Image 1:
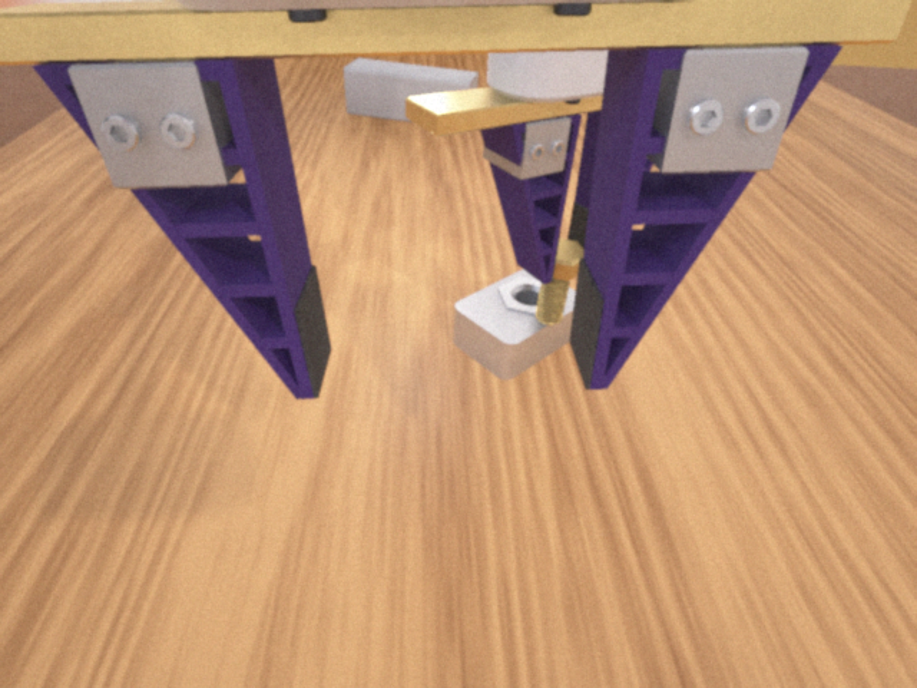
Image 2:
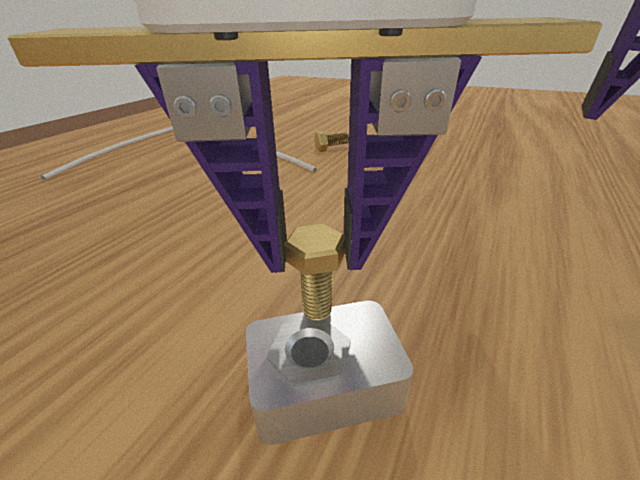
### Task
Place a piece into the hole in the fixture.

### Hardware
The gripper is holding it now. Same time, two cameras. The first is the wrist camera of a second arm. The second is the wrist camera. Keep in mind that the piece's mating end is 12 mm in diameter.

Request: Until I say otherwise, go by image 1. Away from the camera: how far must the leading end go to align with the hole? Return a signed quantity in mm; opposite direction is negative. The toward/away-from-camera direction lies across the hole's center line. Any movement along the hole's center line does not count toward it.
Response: 15
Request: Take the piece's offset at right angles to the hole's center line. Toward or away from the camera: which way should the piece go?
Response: Away from the camera
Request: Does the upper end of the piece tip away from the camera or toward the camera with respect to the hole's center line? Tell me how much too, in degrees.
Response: 0 degrees
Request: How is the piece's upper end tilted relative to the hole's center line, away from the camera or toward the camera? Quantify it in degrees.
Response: 0 degrees
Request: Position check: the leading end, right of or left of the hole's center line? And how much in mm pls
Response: right, 10 mm
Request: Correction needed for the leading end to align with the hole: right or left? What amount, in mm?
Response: left, 10 mm
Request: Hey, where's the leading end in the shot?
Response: (548, 317)
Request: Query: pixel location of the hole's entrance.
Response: (529, 294)
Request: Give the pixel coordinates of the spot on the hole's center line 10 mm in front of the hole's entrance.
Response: (532, 276)
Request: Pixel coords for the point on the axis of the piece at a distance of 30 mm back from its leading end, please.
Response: (560, 257)
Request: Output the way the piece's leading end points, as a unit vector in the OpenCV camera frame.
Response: [-0.05, 0.76, 0.65]
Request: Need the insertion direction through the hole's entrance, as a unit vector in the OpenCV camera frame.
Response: [-0.05, 0.76, 0.65]
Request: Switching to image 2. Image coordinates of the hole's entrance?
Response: (309, 347)
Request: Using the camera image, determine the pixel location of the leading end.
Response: (317, 310)
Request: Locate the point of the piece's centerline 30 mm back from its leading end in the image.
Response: (315, 247)
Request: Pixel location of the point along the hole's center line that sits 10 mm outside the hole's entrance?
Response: (308, 327)
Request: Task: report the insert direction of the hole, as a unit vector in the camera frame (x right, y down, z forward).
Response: [0.02, 0.83, 0.55]
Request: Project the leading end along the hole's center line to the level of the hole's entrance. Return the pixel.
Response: (317, 310)
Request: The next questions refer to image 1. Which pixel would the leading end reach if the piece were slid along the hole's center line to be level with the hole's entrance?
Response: (548, 317)
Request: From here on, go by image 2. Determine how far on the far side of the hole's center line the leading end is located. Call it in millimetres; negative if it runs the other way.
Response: 18
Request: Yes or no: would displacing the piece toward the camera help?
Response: Yes
